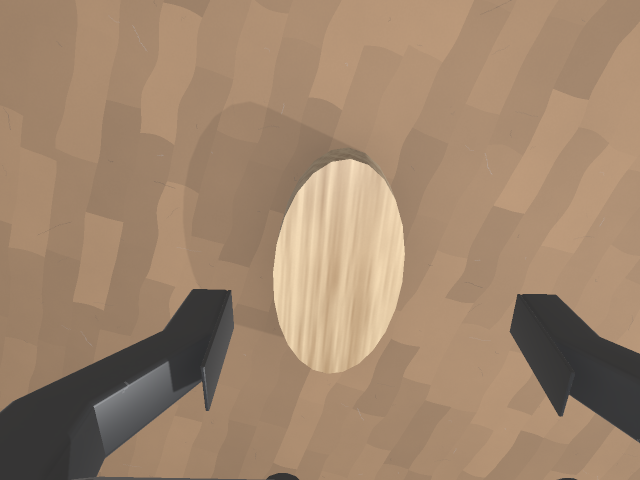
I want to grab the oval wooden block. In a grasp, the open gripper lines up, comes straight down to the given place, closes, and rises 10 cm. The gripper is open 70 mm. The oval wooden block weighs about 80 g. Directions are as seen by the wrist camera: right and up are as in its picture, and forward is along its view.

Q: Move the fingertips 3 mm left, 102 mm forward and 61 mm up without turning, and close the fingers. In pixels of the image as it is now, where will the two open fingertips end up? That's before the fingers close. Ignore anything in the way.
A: (266, 145) and (418, 147)

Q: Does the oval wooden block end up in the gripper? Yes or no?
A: No
